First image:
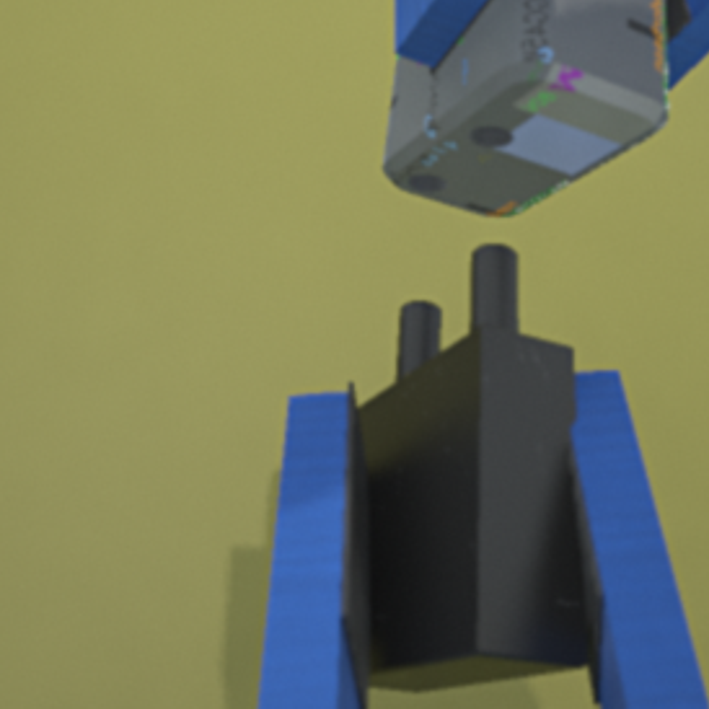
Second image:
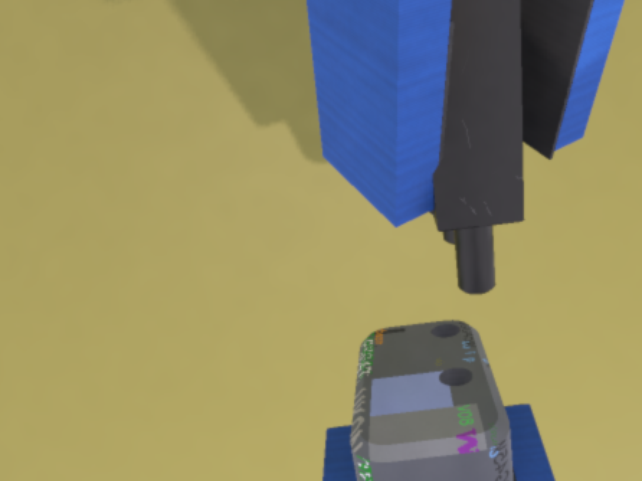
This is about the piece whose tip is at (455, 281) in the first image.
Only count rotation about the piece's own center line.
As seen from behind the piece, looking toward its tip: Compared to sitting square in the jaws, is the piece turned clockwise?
yes
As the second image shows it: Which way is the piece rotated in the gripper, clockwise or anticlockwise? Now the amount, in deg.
31° clockwise
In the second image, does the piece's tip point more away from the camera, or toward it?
away
